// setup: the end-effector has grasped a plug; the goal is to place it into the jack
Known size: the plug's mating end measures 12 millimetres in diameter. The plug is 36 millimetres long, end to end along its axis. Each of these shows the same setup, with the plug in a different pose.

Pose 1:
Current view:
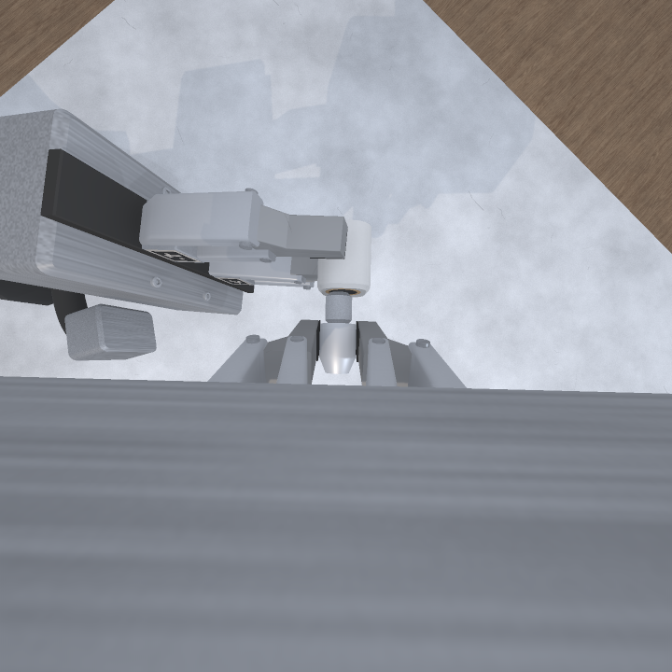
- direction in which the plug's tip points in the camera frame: [0.02, -1.00, 0.02]
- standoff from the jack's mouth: 0 mm

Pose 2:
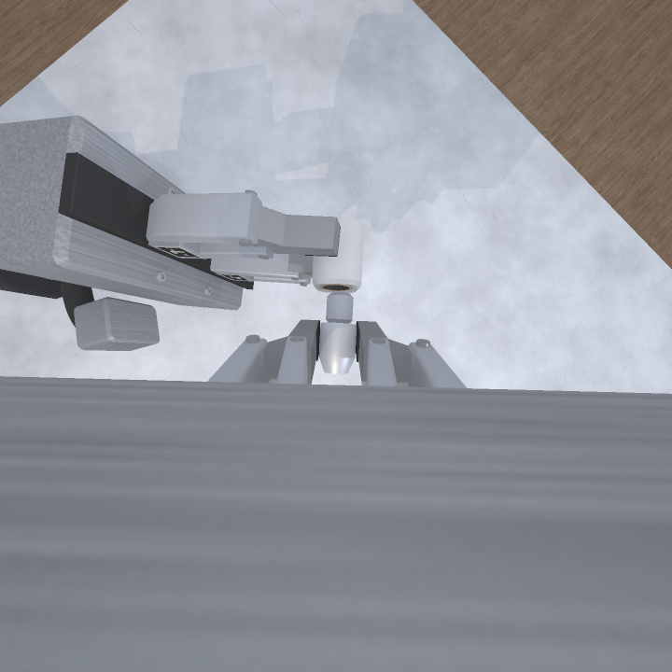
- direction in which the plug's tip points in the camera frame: [0.06, -1.00, 0.03]
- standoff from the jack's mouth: 4 mm
